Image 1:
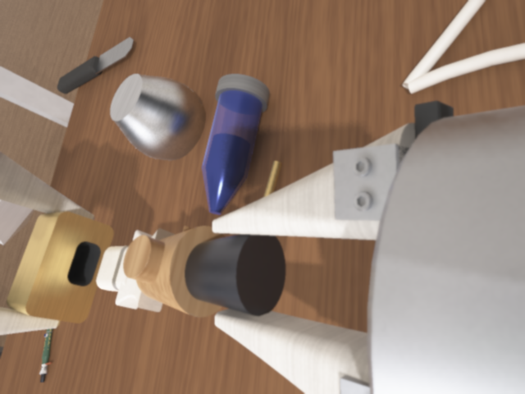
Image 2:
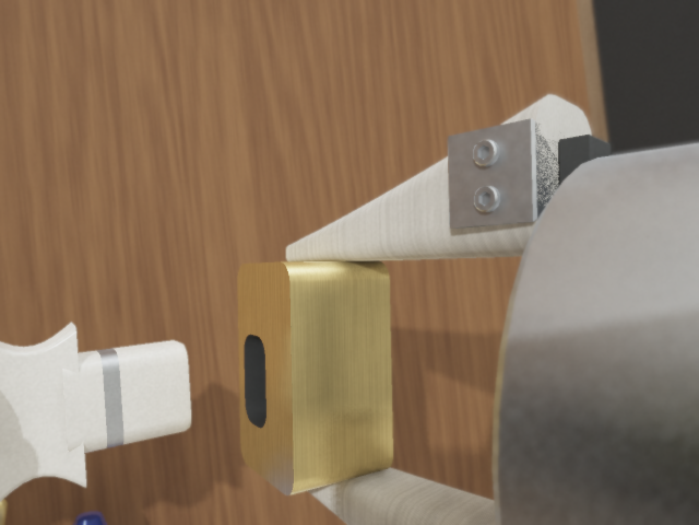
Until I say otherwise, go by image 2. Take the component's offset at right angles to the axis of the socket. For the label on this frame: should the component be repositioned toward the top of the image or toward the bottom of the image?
Bottom
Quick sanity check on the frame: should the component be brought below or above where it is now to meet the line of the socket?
Below
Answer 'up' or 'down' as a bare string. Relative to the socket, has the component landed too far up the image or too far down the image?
up
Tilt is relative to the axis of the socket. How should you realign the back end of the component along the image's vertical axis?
Tilt it up
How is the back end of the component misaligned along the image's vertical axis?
Tilted down
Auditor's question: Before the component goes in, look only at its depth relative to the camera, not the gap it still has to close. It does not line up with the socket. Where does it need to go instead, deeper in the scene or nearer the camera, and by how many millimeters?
Nearer the camera, 6.2 mm
